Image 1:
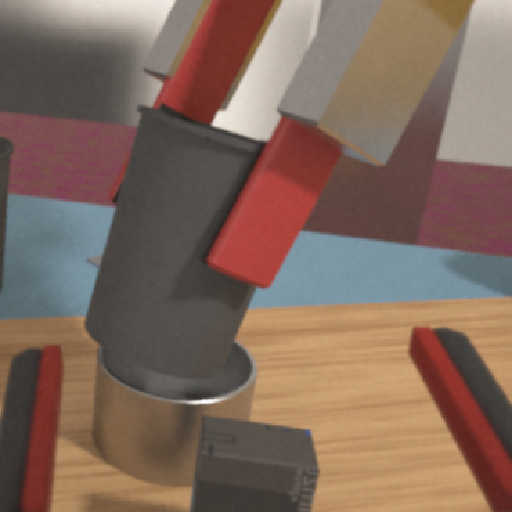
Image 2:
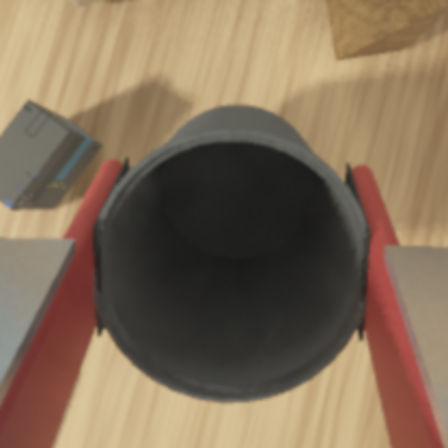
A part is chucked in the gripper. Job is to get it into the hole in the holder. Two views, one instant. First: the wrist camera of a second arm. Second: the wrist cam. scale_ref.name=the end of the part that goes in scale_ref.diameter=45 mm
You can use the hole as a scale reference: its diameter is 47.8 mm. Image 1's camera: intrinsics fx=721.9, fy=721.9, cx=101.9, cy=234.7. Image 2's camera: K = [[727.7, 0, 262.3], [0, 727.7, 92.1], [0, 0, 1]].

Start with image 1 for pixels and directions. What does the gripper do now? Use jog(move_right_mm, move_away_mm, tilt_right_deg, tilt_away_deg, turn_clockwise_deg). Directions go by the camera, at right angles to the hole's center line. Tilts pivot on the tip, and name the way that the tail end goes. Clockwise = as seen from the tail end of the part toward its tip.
jog(7.9, 4.8, -12, -9, 0)
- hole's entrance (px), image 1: x=176, y=356
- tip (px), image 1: x=153, y=343
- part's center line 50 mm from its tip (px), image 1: x=205, y=191
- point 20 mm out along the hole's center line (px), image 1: x=183, y=299
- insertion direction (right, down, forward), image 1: [-0.06, 0.93, 0.35]
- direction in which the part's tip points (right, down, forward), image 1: [-0.29, 0.93, 0.21]
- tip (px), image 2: x=237, y=183
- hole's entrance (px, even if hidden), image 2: x=235, y=216
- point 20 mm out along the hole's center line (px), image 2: x=233, y=217
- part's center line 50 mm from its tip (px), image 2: x=234, y=238
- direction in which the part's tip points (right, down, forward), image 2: [-0.02, -0.11, 0.99]
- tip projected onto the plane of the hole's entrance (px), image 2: x=237, y=184
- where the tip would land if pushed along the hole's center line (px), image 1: x=151, y=360
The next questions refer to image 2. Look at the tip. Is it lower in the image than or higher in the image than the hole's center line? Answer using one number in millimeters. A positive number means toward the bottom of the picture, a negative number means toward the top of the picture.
-9.2
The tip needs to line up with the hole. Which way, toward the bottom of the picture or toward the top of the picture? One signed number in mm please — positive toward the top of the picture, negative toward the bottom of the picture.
-9.2
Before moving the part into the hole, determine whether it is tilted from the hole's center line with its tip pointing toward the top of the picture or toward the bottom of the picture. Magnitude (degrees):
up, 15°
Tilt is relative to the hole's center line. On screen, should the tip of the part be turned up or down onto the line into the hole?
down
